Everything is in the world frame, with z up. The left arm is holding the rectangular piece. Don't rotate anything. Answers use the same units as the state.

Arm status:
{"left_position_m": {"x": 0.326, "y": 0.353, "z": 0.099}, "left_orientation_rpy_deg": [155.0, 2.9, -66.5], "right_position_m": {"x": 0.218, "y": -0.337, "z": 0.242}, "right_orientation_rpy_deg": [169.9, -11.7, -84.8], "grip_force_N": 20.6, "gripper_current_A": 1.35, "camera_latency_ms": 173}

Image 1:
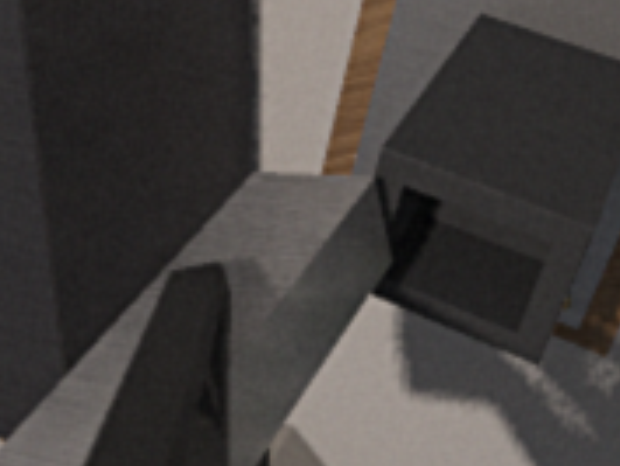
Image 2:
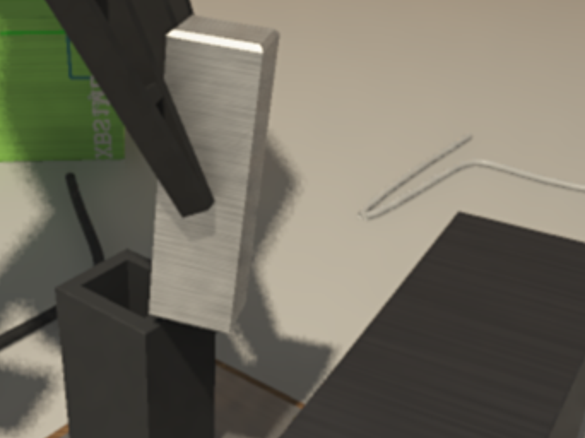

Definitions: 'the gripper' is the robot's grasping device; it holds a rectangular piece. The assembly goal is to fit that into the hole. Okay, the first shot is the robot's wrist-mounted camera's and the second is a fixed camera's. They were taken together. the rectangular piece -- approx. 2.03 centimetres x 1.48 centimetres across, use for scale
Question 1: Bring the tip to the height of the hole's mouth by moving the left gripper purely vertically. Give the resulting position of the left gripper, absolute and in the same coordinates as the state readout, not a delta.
{"x": 0.326, "y": 0.353, "z": 0.097}
